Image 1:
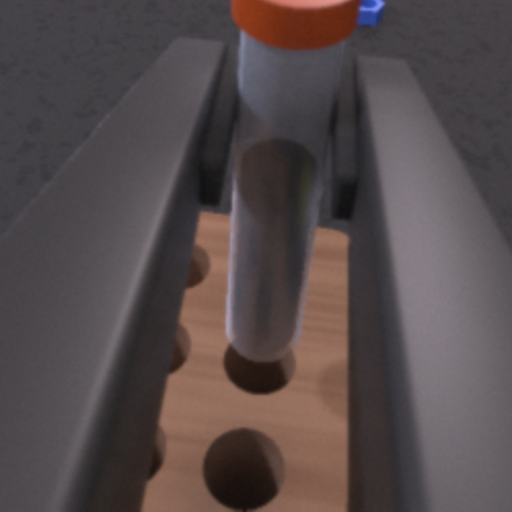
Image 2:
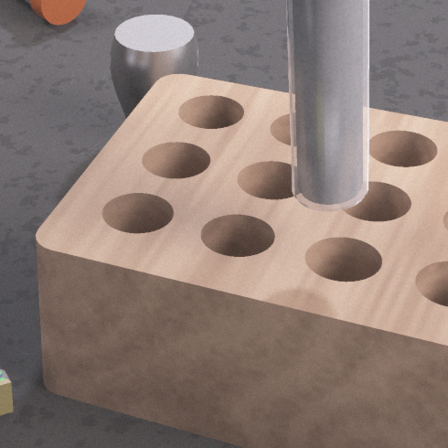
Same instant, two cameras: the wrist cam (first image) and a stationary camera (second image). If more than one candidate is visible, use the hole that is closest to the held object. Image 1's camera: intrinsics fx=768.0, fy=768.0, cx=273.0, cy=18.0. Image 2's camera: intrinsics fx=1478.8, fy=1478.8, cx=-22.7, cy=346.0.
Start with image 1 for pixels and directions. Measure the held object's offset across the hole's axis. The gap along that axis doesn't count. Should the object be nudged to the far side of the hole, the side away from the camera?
Yes
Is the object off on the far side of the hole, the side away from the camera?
No
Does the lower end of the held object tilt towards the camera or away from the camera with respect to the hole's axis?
Away
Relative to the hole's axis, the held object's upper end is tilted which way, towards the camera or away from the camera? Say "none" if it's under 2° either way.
Towards
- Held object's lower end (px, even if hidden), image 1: (263, 330)
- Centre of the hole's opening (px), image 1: (259, 361)
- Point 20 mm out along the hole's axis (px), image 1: (267, 281)
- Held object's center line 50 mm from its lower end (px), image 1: (286, 98)
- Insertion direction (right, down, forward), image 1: [-0.07, 0.86, 0.50]
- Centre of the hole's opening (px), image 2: (343, 259)
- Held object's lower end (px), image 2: (330, 193)
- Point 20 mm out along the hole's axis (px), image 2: (354, 156)
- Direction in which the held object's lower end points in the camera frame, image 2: [0.15, 0.79, 0.60]
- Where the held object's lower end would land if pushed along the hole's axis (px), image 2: (324, 255)
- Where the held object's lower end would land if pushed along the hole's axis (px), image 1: (258, 378)
